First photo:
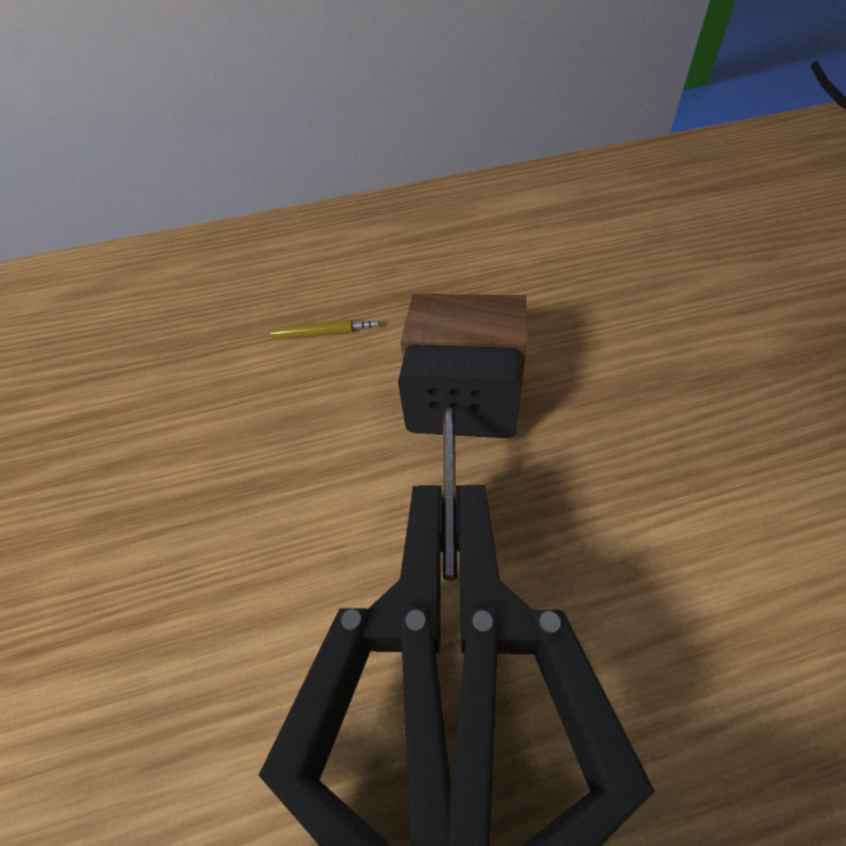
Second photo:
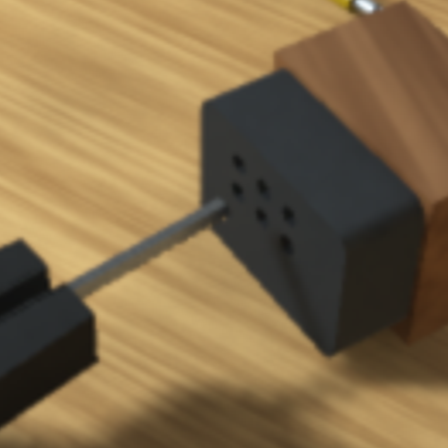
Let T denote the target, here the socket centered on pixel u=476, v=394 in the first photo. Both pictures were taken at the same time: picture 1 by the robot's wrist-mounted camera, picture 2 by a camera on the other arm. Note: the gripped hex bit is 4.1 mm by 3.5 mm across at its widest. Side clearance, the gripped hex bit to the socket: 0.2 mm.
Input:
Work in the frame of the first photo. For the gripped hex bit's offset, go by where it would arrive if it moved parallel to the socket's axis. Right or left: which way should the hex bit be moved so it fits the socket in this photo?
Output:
right
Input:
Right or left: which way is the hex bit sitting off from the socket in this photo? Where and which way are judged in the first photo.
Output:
left
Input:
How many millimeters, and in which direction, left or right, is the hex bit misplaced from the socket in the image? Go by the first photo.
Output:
8.8 mm, left
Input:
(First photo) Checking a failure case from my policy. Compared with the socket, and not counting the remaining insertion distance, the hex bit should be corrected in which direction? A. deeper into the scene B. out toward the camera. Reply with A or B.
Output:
B
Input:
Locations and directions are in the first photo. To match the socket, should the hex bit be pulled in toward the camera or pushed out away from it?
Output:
Pulled in
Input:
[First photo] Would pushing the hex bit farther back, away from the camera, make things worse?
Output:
Yes
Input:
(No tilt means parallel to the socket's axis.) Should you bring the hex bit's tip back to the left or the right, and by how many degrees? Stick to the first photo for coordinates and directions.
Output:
The right, 6°
